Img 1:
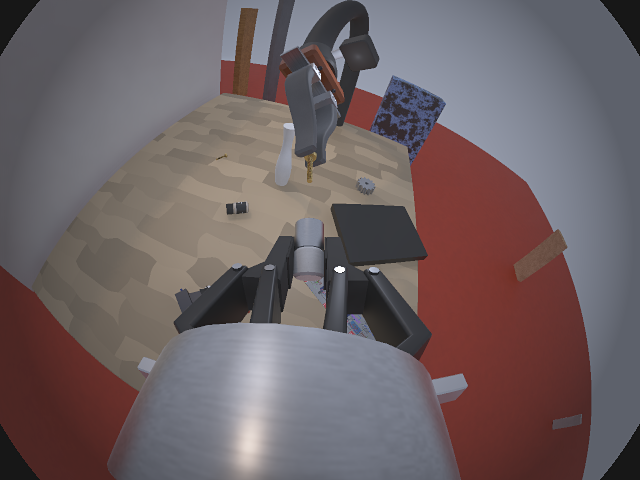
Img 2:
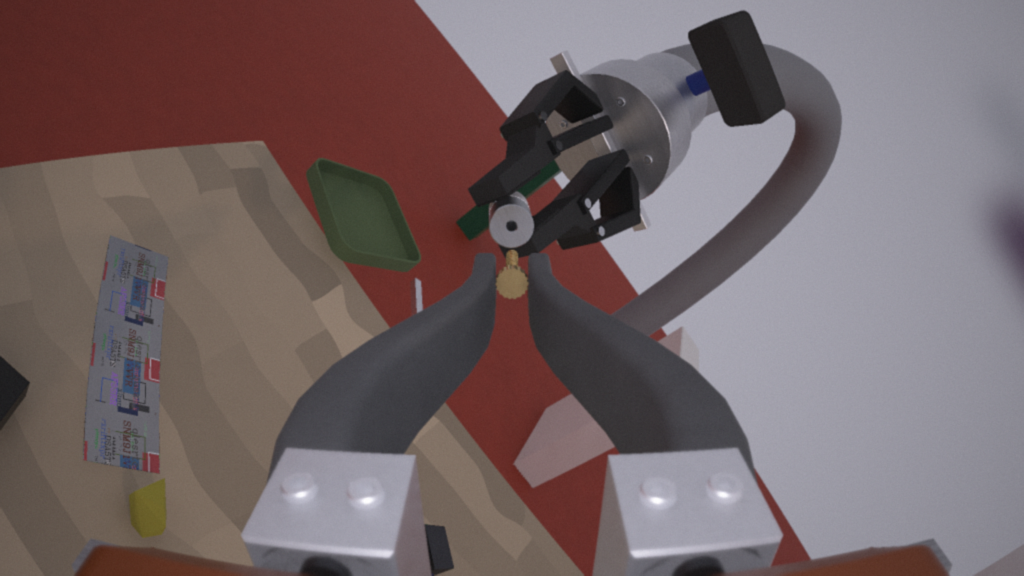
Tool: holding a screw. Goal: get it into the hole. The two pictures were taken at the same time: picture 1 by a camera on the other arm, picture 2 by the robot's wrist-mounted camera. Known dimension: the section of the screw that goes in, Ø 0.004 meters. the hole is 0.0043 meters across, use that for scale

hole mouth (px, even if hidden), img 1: (309, 224)
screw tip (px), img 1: (309, 181)
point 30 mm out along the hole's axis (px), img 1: (310, 185)
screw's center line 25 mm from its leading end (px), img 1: (310, 156)
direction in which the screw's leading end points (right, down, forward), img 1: [0.00, 0.90, -0.43]
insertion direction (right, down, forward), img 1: [0.00, 0.92, -0.39]
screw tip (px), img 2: (512, 255)
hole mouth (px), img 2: (511, 226)
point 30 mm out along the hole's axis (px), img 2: (514, 247)
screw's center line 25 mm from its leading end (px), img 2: (512, 281)
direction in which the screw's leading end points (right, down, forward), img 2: [0.00, -0.36, 0.93]
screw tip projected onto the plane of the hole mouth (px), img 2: (508, 230)
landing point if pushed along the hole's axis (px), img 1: (308, 225)
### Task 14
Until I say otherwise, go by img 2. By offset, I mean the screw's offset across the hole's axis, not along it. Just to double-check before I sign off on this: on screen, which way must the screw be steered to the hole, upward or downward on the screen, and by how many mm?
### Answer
Upward, 1.4 mm
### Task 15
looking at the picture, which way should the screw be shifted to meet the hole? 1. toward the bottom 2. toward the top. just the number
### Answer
2
